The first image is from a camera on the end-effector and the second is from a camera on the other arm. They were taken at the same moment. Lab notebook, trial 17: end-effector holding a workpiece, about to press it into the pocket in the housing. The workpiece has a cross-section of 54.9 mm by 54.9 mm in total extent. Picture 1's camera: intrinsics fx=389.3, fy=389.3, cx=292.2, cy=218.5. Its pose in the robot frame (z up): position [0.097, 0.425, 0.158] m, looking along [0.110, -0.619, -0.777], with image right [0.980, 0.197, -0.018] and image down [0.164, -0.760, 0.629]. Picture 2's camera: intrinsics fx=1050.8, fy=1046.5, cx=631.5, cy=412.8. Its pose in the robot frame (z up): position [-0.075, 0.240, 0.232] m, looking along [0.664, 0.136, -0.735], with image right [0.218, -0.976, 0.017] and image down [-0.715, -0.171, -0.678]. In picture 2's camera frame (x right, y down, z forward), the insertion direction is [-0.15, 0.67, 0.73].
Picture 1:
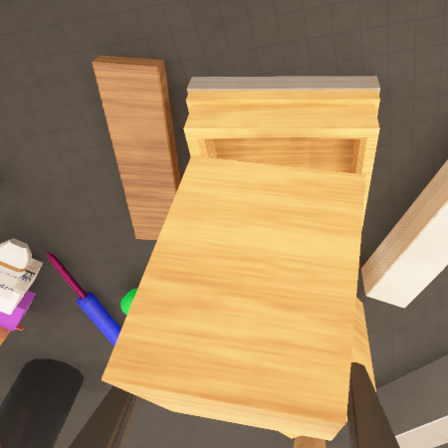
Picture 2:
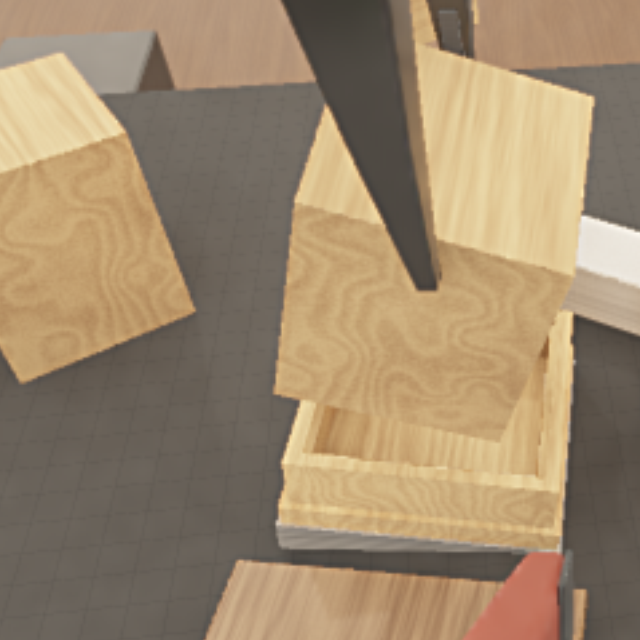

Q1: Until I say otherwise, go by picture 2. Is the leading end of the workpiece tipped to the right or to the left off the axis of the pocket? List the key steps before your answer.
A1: Leading end at [408, 332]
50 mm back along its center line: [443, 201]
If it were straight, that would be at [408, 171]
The difference has a component of 36.1 px to the right
At about 4.58 px/mm, that's 36.1 / 4.58 = 7.9 mm
Its back end leans asin(7.9 / 50) = 9° that way, so its leading end points to the left
So: Left

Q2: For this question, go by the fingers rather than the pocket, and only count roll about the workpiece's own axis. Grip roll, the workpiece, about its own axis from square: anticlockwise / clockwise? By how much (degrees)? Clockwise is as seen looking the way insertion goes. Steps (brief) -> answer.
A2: Across its leading end, its midline runs from [300, 306] to [511, 356]
Square in the fingers, that would run from [300, 305] to [510, 357]
So it's rolled about 1° anticlockwise
So: Anticlockwise, 1°

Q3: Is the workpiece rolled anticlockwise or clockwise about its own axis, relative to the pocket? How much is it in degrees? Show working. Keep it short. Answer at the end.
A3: Across its leading end, its midline runs from [300, 306] to [511, 356]
Matched to the pocket, that would run from [300, 306] to [511, 356]
So it's rolled about 0°
So: 0°

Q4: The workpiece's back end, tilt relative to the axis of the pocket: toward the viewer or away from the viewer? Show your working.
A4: Leading end at [408, 332]
50 mm back along its center line: [443, 201]
If it were straight, that would be at [408, 171]
The difference has a component of 22.9 px toward the viewer
At about 2.68 px/mm, that's 22.9 / 2.68 = 8.5 mm
Its back end leans asin(8.5 / 50) = 10° that way, so its leading end points away from the viewer
So: Toward
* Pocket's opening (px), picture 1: [284, 199]
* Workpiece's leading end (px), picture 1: [281, 213]
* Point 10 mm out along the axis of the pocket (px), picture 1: [283, 216]
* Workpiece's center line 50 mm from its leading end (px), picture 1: [251, 351]
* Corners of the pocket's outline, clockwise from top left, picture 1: [203, 142], [360, 142], [346, 243], [225, 242]
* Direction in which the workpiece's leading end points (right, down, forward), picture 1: [0.16, -0.83, 0.53]
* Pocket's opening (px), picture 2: [441, 380]
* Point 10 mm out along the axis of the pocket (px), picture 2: [442, 354]
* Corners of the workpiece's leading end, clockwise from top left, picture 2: [323, 228], [522, 279], [498, 443], [274, 394]
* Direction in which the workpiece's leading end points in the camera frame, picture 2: [-0.33, 0.52, 0.79]
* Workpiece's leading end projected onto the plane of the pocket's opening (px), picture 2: [408, 377]
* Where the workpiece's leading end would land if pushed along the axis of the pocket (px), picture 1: [282, 183]

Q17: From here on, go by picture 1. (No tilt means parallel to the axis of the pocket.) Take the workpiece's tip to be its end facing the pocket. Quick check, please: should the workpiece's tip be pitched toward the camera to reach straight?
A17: No

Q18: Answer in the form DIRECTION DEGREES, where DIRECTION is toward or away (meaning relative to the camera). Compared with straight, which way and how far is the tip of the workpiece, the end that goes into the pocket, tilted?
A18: toward 11
